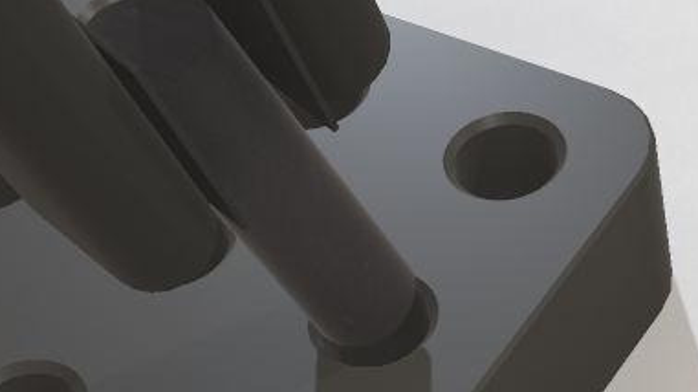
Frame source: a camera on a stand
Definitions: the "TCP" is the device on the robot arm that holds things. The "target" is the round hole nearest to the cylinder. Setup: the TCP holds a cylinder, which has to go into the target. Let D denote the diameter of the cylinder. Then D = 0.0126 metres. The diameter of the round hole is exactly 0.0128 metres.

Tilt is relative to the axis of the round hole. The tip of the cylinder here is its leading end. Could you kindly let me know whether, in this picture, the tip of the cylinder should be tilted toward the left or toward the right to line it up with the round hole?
The tip should be tilted toward the left.

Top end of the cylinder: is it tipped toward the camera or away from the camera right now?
toward

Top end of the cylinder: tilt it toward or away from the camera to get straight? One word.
away

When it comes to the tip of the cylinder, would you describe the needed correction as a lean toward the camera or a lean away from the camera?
Toward

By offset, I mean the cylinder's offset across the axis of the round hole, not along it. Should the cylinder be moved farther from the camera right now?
No

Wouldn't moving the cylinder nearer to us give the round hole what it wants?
Yes
